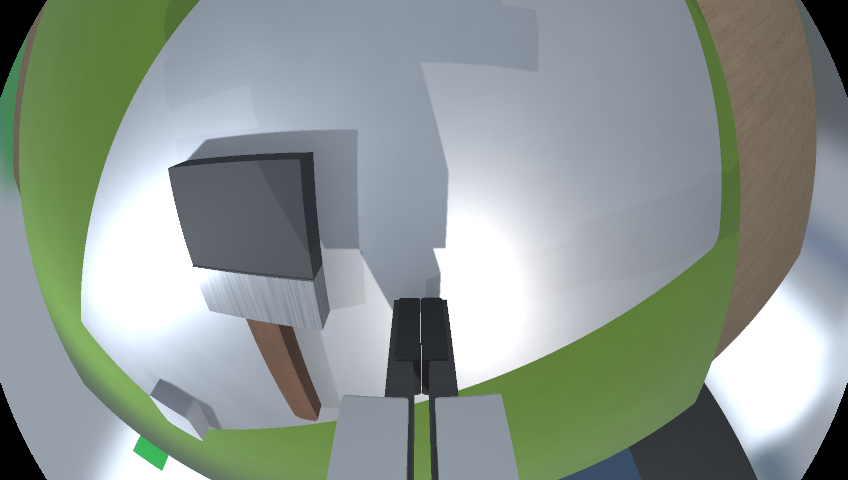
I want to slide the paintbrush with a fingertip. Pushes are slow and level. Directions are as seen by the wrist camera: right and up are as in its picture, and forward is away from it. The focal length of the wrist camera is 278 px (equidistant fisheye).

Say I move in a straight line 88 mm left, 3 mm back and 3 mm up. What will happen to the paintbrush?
It slides along with almost no turn.
